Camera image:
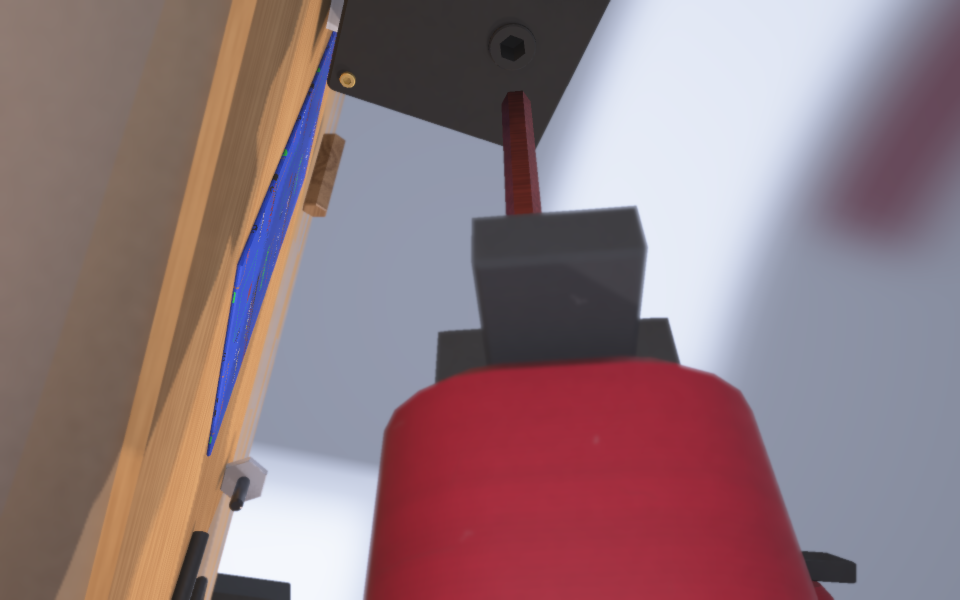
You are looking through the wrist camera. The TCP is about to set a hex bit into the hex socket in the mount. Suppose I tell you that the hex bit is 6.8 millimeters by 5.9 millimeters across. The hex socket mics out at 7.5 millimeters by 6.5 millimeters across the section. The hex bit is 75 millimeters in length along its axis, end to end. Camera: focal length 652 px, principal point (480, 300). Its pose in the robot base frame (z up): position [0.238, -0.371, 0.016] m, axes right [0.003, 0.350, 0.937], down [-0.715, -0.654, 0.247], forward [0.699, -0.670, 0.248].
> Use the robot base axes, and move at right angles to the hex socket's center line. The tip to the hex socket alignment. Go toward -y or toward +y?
-y
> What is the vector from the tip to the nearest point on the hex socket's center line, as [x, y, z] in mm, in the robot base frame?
[0.0, -0.8, 0.5]
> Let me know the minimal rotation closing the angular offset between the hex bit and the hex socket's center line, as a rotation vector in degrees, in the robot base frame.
[0, 0, 0]
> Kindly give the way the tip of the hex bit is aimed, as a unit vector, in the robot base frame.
[1.00, 0.00, 0.00]
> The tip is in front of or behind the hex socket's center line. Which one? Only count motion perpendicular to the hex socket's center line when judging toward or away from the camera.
in front
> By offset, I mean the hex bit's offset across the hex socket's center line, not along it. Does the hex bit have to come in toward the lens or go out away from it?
out
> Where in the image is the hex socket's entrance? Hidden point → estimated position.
(512, 48)
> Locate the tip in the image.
(515, 102)
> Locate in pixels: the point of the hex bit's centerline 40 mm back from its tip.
(523, 207)
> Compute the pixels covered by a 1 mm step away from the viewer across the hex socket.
3.6
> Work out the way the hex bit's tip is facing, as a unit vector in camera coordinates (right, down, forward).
[0.00, -0.71, 0.70]
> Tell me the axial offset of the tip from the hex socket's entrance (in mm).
30.0 mm
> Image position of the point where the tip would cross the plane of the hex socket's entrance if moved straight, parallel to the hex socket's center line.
(511, 45)
